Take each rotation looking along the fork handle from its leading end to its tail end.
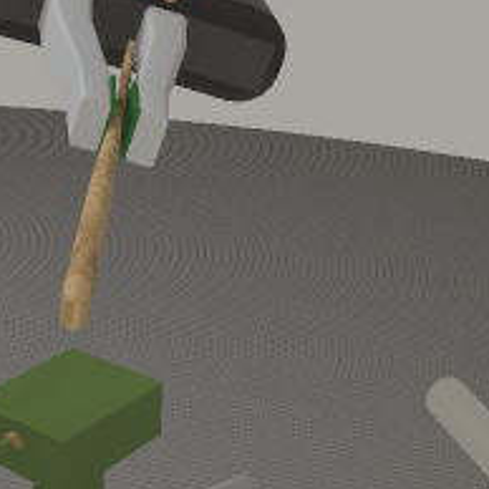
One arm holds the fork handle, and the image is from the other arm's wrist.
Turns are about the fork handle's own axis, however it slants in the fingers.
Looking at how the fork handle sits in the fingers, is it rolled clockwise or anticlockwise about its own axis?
Anticlockwise
